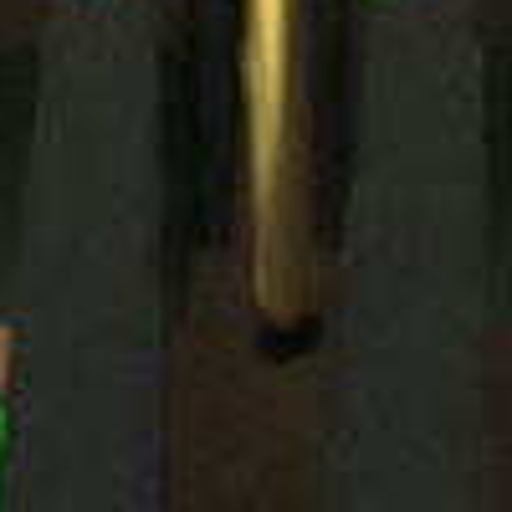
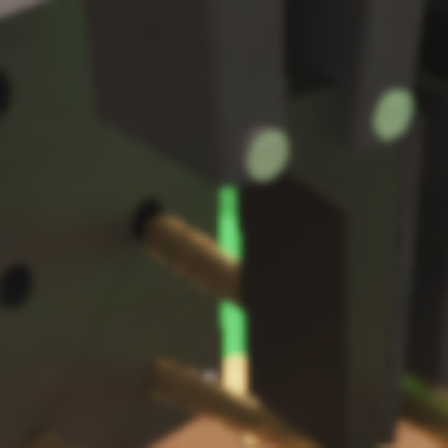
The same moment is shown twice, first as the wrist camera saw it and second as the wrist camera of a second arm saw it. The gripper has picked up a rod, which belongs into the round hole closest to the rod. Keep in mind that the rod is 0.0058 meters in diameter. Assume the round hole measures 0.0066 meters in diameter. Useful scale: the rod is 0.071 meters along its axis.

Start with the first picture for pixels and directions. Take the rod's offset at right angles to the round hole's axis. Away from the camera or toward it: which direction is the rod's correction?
Toward the camera.
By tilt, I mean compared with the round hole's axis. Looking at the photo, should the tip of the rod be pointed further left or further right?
It should be pointed further right.
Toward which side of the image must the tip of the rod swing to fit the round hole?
Right
